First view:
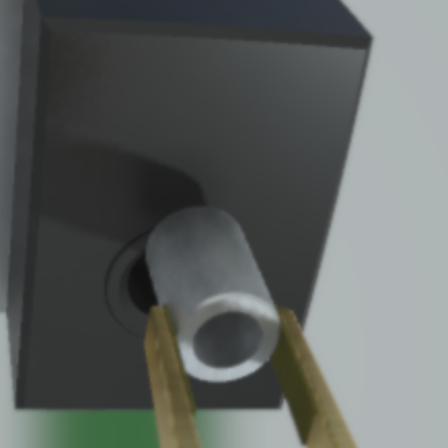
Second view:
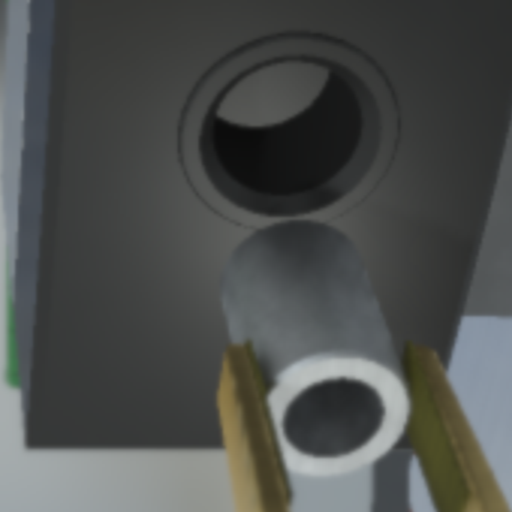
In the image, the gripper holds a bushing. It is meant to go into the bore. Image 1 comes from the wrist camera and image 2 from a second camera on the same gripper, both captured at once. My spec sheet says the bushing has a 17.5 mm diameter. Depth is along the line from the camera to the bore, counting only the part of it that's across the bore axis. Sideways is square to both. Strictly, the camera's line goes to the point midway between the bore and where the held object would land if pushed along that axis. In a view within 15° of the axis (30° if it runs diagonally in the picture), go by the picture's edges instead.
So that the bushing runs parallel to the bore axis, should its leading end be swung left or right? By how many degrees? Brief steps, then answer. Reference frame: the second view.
Leading end at (292, 281)
20 mm back along its center line: (324, 387)
If it were straight, that would be at (326, 387)
The difference has a component of 1.8 px left
At about 9.09 px/mm, that's 1.8 / 9.09 = 0.2 mm
Its tail end leans asin(0.2 / 20) = 1° that way, so its leading end points right
=> left, 1 deg

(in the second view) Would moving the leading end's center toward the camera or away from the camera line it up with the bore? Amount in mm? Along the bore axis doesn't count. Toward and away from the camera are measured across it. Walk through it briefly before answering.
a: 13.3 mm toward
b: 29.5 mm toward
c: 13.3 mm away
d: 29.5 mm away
The second view: leading end at (292, 281), bore at (291, 138)
The first view: leading end at (195, 249), bore at (177, 287)
Let g be the gap along the axis, d the offset away from the second view's camera, and s the offset to the right in the second view
s ≈ -5.7 mm
In the second view it looks 15.8 mm out along the axis: 0.54 g + 0.84 d + 0.02 s = 15.8
In the first view it looks -5.4 mm out along the axis: 0.61 g - 0.79 d + 0.05 s = -5.4
Solving: g = 8.8 mm, d = 13.3 mm
=> a

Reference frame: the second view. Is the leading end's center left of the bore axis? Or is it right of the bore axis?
left
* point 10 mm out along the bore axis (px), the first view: (186, 319)
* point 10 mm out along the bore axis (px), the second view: (308, 182)
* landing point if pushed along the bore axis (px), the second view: (278, 240)
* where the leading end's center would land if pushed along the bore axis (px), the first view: (185, 221)
